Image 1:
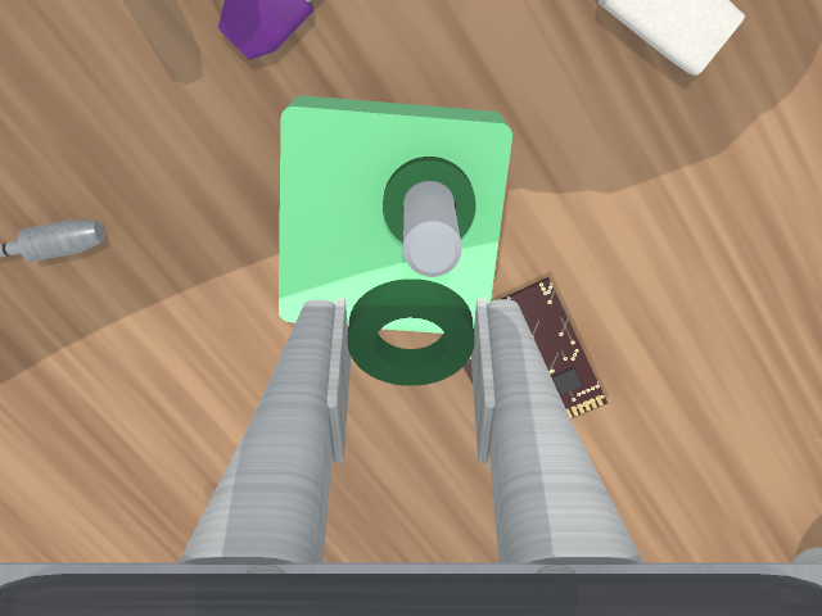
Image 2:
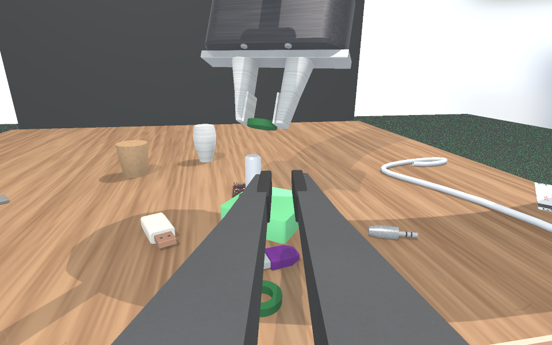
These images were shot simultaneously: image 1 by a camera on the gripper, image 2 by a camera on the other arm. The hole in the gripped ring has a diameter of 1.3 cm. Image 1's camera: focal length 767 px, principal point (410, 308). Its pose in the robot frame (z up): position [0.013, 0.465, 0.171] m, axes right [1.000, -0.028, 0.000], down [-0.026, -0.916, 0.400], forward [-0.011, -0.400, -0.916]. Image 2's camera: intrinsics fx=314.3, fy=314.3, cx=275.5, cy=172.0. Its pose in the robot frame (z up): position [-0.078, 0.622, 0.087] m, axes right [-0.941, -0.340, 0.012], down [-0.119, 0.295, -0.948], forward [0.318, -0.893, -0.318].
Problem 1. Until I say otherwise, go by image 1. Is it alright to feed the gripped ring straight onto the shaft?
Not yet. Tilt the gripped ring's back end 20° to the near side, pivoting on its leading end. Shift the gripped ring 4.7 mm right and 6.7 mm to the near side. Then push it straight on.
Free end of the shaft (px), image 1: (432, 251)
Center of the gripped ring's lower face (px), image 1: (410, 324)
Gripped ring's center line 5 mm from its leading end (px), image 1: (411, 344)
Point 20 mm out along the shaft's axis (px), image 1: (435, 289)
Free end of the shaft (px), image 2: (252, 155)
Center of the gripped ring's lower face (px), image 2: (261, 127)
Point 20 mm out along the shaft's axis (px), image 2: (252, 129)
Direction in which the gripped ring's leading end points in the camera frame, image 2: [-0.13, 0.99, 0.00]
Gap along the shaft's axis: 20.2 mm
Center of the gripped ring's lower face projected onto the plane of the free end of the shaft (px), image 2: (262, 153)
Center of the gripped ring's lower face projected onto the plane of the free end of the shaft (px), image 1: (410, 283)
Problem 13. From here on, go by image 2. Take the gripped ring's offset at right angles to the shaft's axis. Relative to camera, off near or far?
Far
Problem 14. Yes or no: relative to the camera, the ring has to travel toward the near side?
Yes
